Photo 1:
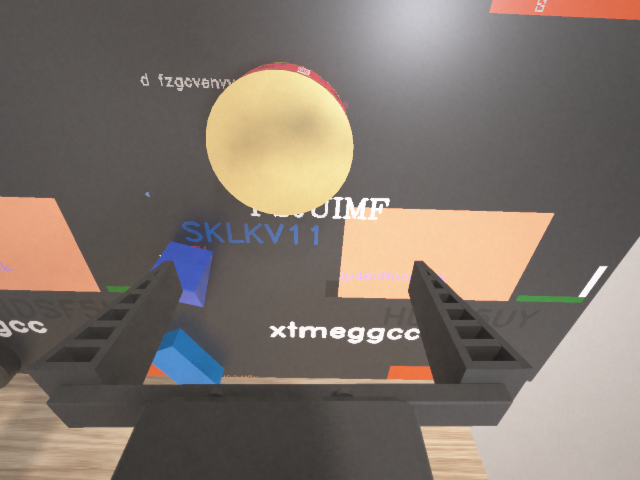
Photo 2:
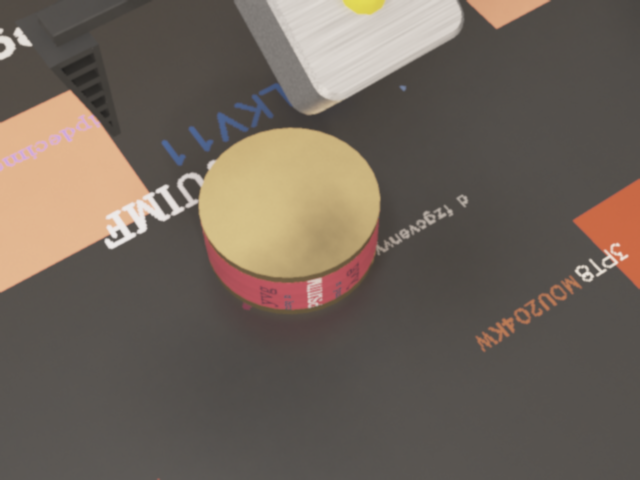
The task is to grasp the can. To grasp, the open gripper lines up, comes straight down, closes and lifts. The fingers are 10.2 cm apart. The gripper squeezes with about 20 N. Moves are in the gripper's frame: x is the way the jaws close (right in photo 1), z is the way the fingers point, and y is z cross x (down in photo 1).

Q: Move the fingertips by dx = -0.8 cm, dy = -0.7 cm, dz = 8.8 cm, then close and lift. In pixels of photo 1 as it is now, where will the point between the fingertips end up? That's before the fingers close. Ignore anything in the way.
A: [290, 178]

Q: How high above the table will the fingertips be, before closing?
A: 2.2 cm

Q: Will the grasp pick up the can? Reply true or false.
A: true
